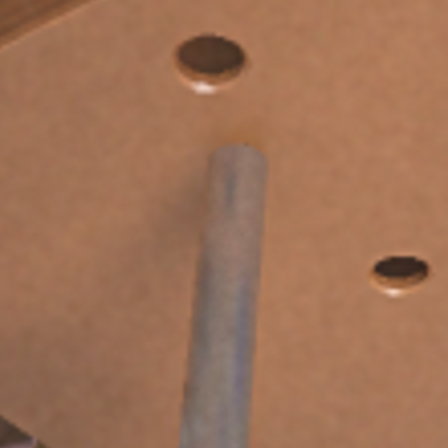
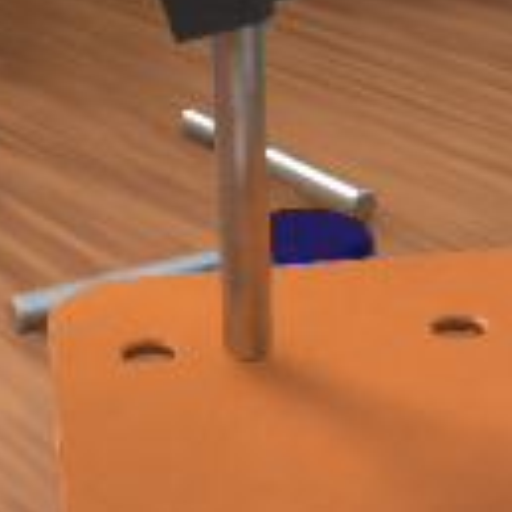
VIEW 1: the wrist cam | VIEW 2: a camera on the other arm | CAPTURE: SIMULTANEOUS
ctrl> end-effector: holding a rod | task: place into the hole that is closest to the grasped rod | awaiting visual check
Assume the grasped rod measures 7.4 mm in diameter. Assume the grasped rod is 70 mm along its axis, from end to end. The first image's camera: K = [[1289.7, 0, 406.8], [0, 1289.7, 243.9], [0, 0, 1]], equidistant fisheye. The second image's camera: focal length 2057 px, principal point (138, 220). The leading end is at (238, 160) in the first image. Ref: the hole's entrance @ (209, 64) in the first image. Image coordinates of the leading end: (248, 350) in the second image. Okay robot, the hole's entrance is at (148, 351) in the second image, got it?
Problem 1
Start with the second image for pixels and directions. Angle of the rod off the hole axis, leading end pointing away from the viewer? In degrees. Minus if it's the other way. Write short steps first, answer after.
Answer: If it were straight, the rod would be seen about 65° from end-on
It's seen about 63° from end-on
Its rear end leans 65 - 63 = 2° toward the viewer, so its leading end points away from the viewer
So: 2
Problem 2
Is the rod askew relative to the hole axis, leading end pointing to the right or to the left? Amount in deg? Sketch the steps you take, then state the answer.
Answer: Leading end at (248, 350)
30 mm back along its center line: (241, 160)
If it were straight, that would be at (241, 156)
The difference has a component of 0.7 px to the left
At about 7.2 px/mm, that's 0.7 / 7.2 = 0.1 mm
Its rear end leans asin(0.1 / 30) = 0° that way
So: 0 degrees
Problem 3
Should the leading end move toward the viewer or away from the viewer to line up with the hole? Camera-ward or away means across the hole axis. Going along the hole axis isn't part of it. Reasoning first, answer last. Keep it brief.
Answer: The second image: leading end at (248, 350), hole at (148, 351)
The first image: leading end at (238, 160), hole at (209, 64)
Let g be the gap along the axis, d the offset away from the second image's camera, and s the offset to the right in the second image
s ≈ 14.5 mm
In the second image it looks -0.7 mm out along the axis: 0.91 g + 0.42 d - 0.01 s = -0.7
In the first image it looks 4.2 mm across the axis (right is positive): 0.85 d + 0.52 s = 4.2
Solving: g = 1.2 mm, d = -3.9 mm
So: away
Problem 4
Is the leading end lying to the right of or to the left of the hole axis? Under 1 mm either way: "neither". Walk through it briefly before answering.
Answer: Leading end at (248, 350), hole at (148, 351)
Gap along the axis ≈ 1.2 mm
Pushed straight in, it lands at (248, 358)
Its miss has a component of 99.6 px to the right
Scale that way ≈ 6.86 px/mm
Offset = 99.6 / 6.86 = 14.5 mm
So: right
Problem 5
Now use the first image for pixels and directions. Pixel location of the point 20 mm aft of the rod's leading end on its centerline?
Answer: (225, 299)
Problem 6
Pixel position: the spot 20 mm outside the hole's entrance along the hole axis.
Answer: (200, 203)
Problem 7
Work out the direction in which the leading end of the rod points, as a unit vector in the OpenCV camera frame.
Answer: [-0.01, -0.80, 0.60]
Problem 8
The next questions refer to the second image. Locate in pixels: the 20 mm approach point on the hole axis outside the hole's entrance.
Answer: (141, 225)
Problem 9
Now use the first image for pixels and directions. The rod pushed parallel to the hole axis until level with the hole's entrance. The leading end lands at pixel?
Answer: (238, 152)
